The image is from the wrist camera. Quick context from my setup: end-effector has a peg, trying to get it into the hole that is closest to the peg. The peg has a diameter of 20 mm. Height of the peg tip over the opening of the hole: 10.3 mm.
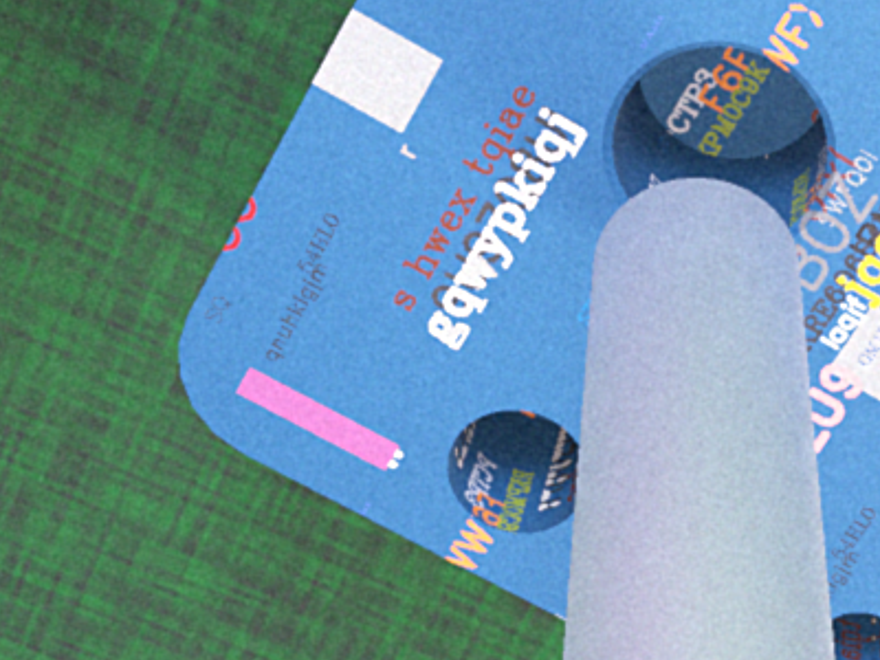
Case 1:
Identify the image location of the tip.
(696, 271)
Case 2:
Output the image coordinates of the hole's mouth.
(719, 153)
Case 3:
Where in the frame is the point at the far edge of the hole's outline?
(700, 250)
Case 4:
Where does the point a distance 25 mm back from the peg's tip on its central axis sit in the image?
(697, 403)
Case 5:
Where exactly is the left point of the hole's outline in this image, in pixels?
(612, 132)
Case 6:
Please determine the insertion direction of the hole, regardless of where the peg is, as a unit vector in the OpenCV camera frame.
[0.03, -0.44, 0.90]
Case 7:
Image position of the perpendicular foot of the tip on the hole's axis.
(712, 191)
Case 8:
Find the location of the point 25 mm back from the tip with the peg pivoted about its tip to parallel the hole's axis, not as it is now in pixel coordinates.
(674, 387)
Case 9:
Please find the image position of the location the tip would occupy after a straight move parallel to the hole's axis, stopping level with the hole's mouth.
(704, 230)
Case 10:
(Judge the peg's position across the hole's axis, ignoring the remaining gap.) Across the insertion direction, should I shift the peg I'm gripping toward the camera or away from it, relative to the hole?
I should shift it toward the camera.
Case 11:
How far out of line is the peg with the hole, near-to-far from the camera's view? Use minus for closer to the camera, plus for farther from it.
+8.5 mm
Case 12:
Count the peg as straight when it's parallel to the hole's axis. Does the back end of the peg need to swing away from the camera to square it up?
No
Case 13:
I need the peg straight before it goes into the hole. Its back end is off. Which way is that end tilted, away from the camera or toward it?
Away from the camera.
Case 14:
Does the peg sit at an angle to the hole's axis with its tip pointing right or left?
left
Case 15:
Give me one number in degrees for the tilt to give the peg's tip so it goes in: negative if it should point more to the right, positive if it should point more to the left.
-5°
